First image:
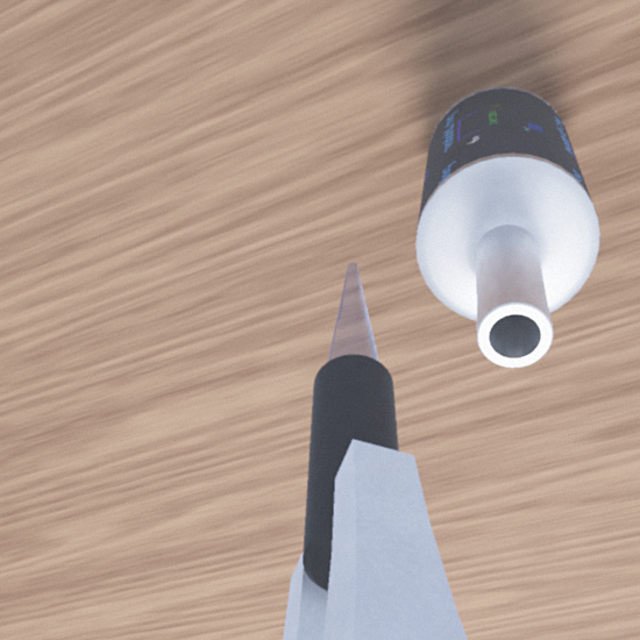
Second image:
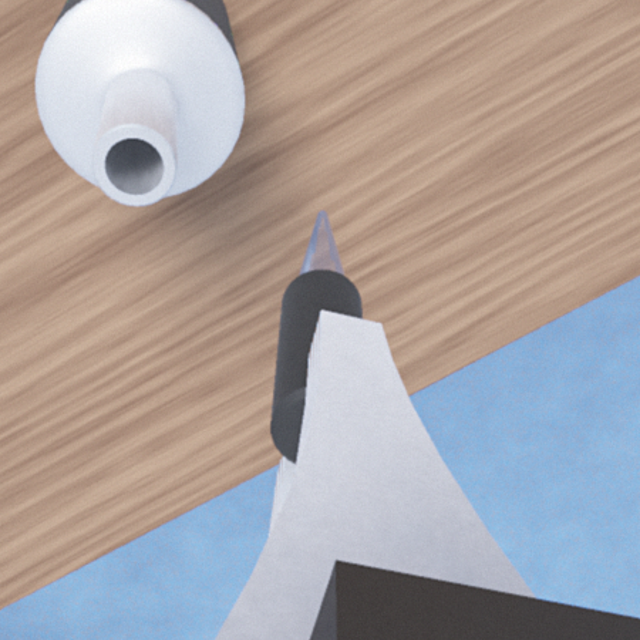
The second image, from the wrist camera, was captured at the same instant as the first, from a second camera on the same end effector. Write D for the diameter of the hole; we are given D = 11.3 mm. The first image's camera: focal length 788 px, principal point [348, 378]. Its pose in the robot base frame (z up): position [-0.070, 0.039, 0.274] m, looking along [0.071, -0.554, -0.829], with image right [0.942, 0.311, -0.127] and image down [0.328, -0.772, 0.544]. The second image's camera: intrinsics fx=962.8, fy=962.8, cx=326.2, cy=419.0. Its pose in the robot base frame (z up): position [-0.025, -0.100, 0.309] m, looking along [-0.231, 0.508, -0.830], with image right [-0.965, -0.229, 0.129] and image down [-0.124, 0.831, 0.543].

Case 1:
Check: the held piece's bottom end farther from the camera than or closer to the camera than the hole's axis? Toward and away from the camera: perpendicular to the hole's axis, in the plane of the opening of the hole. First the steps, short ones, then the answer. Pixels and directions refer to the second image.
The second image: tip at [322, 215], hole at [134, 166]
The first image: tip at [352, 266], hole at [514, 336]
Let g be the gap along the axis, d the offset away from the second image's camera, and s the offset to the right in the second image
s ≈ 35.5 mm
In the second image it looks 3.4 mm out along the axis: 0.32 g + 0.91 d - 0.27 s = 3.4
In the first image it looks -18.2 mm out along the axis: 0.5 g - 0.85 d - 0.18 s = -18.2
Solving: g = 0.4 mm, d = 14.1 mm
Final answer: farther
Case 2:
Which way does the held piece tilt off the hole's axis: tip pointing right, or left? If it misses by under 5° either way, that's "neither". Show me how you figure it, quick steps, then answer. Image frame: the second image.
Tip at [322, 215]
30 mm back along its center line: [322, 274]
If it were straight, that would be at [343, 277]
The difference has a component of 21.5 px left
At about 5.63 px/mm, that's 21.5 / 5.63 = 3.8 mm
Its rear end leans asin(3.8 / 30) = 7° that way, so its tip points right
Final answer: right
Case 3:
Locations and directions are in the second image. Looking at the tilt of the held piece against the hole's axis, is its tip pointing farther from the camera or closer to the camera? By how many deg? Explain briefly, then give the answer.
If it were straight, the held piece would be seen about 22° from end-on
It's seen about 20° from end-on
Its rear end leans 22 - 20 = 2° closer to the camera, so its tip points farther from the camera
Final answer: 2° farther
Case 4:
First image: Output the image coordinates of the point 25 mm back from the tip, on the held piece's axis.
[353, 329]
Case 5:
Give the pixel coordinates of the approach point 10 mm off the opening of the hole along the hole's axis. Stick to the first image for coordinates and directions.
[517, 361]
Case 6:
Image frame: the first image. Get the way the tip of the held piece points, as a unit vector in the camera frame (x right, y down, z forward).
[0.00, -0.58, 0.82]
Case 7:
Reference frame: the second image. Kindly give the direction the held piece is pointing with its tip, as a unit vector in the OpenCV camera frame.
[0.00, -0.53, 0.85]
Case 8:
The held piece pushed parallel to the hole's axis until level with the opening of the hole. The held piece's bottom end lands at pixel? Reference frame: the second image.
[322, 214]
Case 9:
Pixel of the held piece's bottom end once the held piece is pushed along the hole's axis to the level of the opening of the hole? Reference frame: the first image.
[352, 266]
